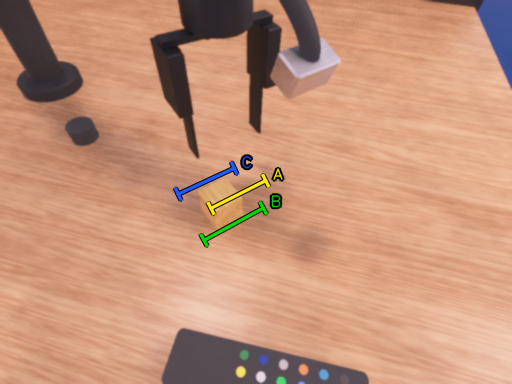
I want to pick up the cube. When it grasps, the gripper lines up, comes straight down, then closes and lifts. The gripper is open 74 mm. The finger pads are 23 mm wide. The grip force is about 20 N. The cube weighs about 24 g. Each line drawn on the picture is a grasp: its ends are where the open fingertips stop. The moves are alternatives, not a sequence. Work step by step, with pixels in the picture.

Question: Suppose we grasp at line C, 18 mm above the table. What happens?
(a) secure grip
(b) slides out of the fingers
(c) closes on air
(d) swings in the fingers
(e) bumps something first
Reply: Open fingertips: (178, 194) and (234, 168)
Way in: clear.
Between the pads: nothing. They close 8 mm to the side of it.
Answer: c

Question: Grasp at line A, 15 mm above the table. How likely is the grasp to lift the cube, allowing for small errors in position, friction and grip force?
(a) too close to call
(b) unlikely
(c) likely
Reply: Open fingertips: (210, 208) and (265, 180)
Way in: a finger hits the cube at (203, 192).
Answer: b
